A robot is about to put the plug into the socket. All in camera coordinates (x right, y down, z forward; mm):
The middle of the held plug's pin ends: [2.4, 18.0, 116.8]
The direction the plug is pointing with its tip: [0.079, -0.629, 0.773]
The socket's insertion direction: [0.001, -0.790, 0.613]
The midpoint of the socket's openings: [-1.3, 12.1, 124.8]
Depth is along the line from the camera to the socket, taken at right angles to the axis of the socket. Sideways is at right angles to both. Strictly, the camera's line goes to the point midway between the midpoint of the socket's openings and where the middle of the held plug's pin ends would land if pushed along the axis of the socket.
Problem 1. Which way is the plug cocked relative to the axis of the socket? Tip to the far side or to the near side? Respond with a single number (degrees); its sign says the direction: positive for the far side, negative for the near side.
13

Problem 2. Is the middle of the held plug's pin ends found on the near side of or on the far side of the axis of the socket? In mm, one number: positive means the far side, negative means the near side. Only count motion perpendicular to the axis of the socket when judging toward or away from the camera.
-2.7

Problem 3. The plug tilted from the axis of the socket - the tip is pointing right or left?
Right

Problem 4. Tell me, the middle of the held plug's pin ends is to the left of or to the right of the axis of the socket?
Right
